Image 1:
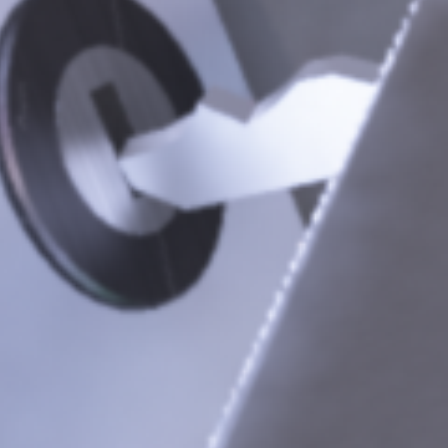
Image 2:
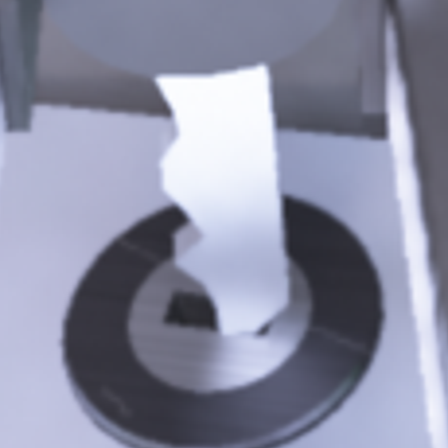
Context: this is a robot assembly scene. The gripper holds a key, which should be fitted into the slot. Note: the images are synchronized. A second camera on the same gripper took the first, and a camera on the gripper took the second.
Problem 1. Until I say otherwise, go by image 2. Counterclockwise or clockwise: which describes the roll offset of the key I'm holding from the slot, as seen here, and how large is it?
Counterclockwise, 19.1°.
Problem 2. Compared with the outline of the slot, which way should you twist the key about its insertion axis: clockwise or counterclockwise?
Twist it clockwise.
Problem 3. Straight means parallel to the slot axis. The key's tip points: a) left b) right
a
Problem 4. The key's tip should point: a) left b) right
b
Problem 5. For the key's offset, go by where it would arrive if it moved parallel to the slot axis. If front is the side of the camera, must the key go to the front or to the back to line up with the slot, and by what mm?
To the back, 1.3 mm.
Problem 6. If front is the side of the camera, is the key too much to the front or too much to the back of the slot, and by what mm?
Too much to the front, 1.3 mm.
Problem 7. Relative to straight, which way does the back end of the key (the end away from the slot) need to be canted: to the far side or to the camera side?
Camera side
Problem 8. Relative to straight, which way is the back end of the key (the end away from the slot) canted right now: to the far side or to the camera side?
Far side
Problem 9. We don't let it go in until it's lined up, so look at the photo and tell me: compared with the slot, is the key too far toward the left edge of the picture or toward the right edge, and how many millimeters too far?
Toward the right edge, 1.1 mm
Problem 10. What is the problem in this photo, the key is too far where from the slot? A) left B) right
B
